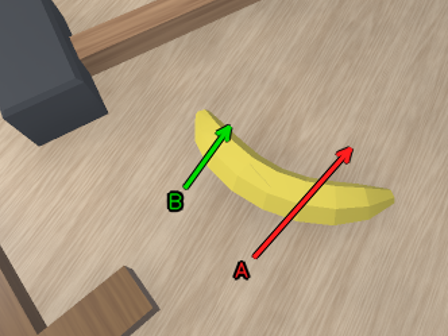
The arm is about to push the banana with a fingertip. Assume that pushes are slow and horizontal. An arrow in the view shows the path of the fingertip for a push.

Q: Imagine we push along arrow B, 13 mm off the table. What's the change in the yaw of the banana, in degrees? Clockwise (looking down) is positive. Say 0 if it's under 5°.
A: 27
